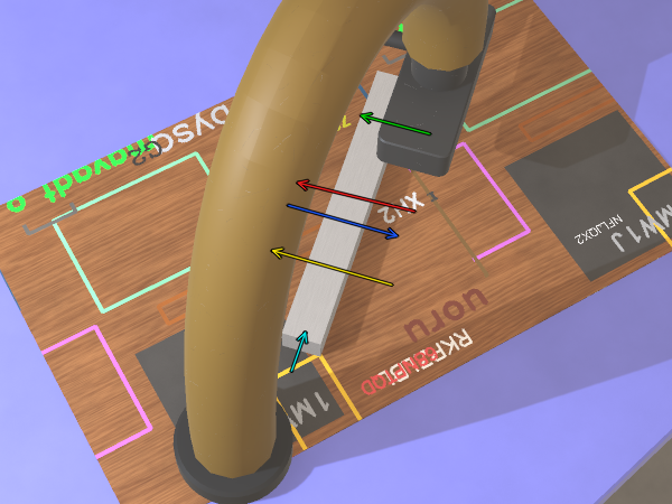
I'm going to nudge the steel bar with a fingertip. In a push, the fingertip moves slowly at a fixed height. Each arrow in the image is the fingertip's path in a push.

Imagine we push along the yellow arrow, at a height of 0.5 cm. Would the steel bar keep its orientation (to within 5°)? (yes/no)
no

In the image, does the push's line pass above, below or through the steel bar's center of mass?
Below it

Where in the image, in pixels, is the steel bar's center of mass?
(350, 206)
